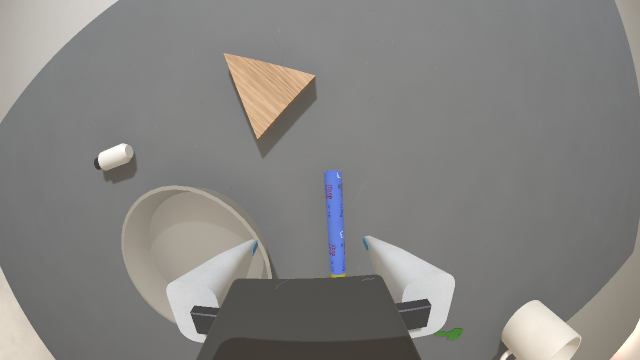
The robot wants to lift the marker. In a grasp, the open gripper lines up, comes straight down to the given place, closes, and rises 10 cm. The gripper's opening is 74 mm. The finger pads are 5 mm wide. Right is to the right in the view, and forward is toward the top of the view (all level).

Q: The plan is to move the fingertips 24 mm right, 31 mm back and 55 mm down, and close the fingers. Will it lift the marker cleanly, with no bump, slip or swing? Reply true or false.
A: false

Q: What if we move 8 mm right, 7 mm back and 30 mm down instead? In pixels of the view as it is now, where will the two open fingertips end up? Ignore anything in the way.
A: [275, 236] and [365, 232]

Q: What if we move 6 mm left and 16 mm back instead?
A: [251, 262] and [354, 259]
